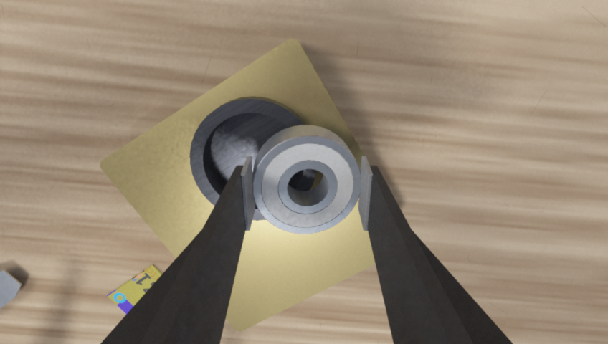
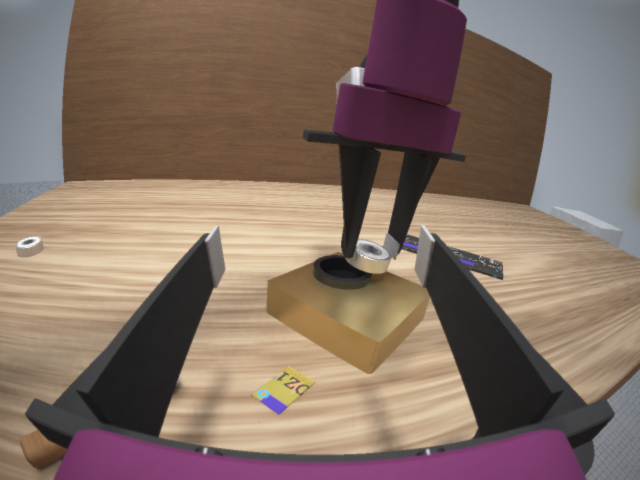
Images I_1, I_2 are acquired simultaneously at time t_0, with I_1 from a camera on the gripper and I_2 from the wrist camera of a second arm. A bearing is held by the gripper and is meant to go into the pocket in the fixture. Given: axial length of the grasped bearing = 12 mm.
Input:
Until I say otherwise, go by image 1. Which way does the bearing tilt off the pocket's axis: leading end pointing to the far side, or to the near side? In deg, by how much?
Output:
3 deg to the near side
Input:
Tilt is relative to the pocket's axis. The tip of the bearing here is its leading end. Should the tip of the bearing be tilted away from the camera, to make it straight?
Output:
Yes
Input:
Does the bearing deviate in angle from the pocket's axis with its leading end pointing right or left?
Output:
left
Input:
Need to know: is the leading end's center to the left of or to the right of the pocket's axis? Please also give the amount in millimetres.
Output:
19.4 mm right
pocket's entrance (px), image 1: (253, 163)
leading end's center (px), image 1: (304, 173)
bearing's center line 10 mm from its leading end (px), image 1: (307, 185)
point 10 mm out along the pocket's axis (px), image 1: (249, 171)
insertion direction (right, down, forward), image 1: [0.00, -0.33, 0.95]
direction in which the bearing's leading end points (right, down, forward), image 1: [-0.12, -0.41, 0.91]
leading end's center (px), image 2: (366, 261)
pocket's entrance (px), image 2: (343, 267)
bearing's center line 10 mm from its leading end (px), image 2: (369, 250)
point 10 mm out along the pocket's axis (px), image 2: (344, 256)
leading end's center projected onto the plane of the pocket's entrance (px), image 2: (365, 267)
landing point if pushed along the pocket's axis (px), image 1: (304, 169)
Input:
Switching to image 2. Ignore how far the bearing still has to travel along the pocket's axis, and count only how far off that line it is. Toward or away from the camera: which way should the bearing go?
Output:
Toward the camera
